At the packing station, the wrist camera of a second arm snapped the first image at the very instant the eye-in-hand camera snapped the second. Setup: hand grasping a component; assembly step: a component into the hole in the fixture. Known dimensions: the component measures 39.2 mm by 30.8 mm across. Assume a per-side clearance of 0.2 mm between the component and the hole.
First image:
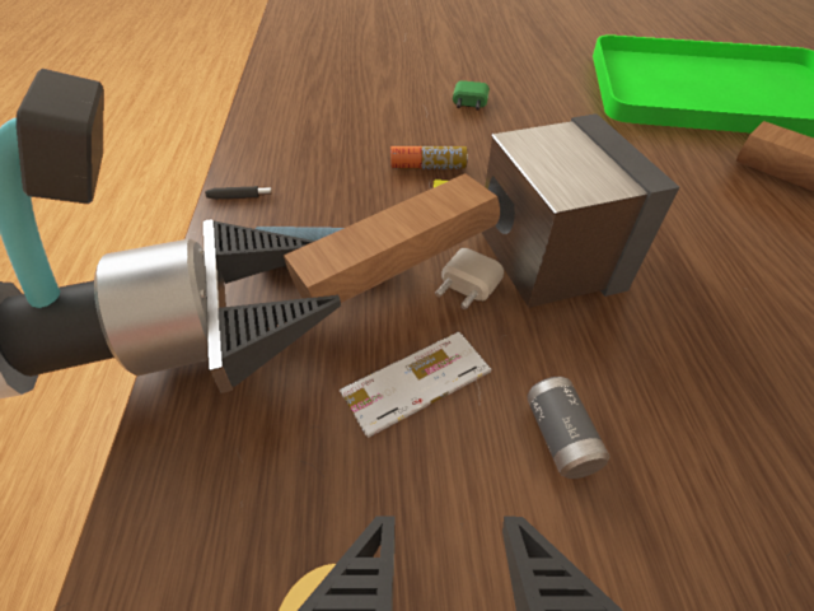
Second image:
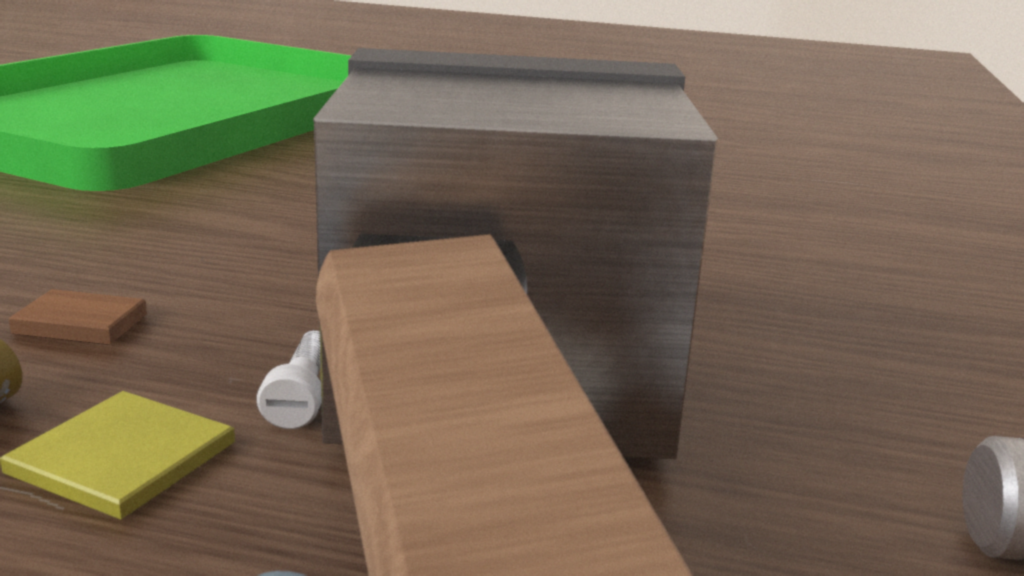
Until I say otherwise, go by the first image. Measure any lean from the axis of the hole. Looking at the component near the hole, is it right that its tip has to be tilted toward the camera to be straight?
Yes
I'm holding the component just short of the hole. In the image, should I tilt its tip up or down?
Down
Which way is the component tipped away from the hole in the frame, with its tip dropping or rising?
rising
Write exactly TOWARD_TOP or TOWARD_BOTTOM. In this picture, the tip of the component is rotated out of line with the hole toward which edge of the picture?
TOWARD_TOP
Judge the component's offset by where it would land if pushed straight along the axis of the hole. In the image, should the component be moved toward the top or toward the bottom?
Bottom
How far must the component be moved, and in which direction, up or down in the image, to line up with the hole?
5 mm down
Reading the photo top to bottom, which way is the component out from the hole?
Toward the top
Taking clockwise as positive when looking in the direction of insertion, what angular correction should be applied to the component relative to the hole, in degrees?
3°
